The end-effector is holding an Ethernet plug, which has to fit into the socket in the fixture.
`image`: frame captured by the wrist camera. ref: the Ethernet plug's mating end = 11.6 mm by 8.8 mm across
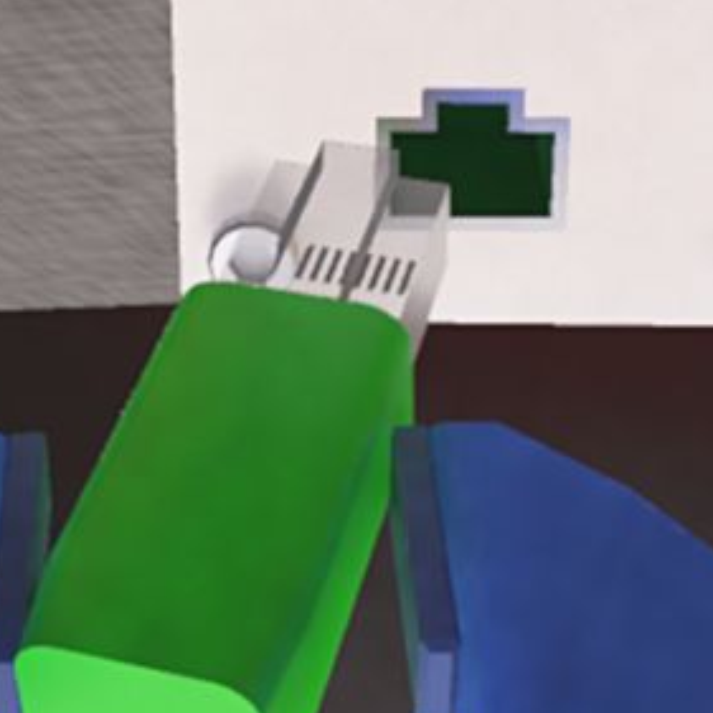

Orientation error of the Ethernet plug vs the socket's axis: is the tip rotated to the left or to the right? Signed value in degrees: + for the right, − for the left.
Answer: 15.0
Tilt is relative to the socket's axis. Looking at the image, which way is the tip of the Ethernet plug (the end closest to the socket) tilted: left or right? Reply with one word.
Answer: right
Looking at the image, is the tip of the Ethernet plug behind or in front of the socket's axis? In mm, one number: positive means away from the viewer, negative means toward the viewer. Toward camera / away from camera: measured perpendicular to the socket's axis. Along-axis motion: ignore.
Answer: -3.3
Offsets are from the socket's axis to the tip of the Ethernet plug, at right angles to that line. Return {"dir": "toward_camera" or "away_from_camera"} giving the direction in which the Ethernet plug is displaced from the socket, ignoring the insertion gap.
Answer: {"dir": "toward_camera"}
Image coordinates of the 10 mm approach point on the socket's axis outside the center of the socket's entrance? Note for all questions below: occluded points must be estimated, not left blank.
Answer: [477, 231]
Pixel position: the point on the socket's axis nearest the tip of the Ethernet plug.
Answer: [479, 250]
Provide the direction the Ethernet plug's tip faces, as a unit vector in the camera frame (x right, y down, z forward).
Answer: [0.30, -0.59, 0.75]
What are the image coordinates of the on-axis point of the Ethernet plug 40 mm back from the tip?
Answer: [161, 689]
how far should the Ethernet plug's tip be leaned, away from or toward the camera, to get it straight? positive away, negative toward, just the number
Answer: +14.1°
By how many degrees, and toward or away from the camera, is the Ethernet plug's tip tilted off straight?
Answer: 14.1 degrees, toward the camera.
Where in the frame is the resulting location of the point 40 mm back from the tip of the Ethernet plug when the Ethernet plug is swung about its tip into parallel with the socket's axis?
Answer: [355, 553]
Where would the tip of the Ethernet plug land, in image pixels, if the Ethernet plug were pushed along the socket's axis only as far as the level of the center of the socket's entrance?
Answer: [364, 137]
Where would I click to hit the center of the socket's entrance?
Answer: [471, 174]
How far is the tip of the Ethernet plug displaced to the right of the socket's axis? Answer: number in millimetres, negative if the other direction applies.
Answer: -7.6
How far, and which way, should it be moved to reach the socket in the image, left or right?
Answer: 7.6 mm right
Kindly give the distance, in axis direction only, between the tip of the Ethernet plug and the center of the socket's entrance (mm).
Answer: 13.0 mm
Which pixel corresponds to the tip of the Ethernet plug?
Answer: [362, 209]
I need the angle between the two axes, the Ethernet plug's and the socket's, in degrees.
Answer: 20.5 degrees
